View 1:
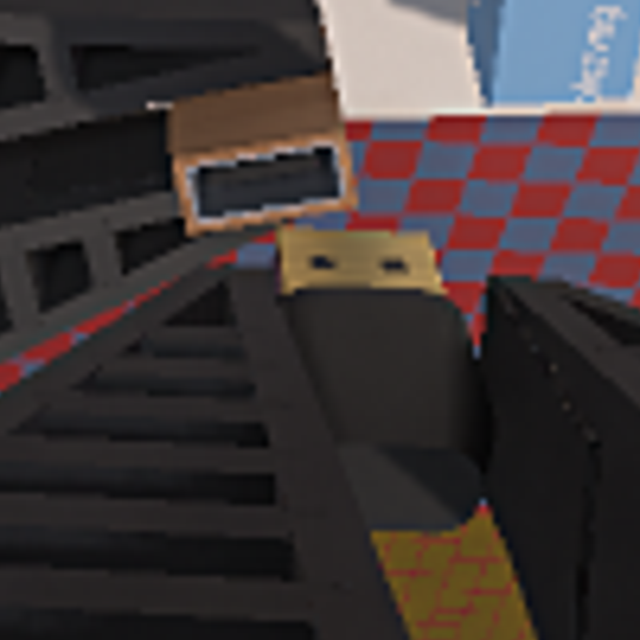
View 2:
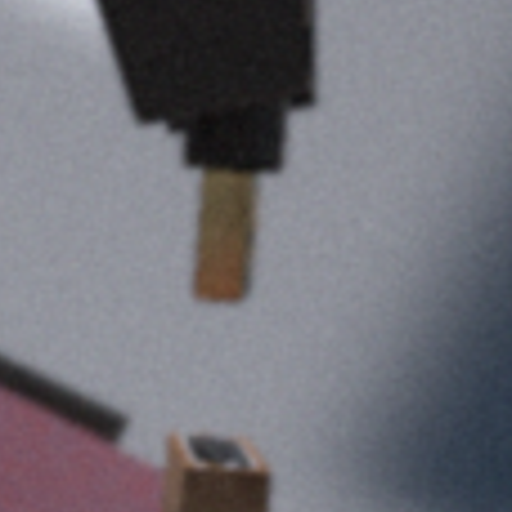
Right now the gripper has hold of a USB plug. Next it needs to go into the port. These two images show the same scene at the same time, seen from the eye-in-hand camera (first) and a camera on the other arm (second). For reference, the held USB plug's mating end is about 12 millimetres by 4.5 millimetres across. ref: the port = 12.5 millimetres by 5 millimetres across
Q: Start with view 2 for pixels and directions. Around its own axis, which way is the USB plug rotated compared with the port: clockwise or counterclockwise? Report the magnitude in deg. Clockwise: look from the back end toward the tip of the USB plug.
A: Clockwise, 13°

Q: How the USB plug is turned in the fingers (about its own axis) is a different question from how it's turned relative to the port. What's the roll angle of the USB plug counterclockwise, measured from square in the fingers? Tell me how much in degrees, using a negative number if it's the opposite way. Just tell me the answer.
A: 0

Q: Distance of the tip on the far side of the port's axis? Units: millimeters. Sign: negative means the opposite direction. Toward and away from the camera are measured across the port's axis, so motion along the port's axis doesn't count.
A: +6

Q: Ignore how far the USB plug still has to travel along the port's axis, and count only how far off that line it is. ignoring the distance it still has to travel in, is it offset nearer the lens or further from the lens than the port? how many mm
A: further from the lens, 6 mm

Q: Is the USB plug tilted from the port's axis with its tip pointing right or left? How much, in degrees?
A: 0°
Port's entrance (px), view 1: [265, 183]
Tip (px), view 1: [349, 253]
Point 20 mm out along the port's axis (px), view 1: [277, 304]
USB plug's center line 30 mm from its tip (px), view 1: [393, 484]
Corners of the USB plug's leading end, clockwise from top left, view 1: [275, 225], [429, 232], [423, 281], [271, 275]
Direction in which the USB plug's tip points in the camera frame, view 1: [0.08, -0.40, 0.91]
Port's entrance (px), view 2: [216, 451]
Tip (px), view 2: [223, 297]
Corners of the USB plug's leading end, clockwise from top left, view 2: [191, 300], [206, 291], [252, 294], [241, 304]
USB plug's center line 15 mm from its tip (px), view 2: [235, 138]
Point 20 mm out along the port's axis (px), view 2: [236, 235]
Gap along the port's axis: 14 mm
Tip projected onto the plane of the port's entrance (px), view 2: [210, 437]
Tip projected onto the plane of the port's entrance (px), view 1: [335, 173]
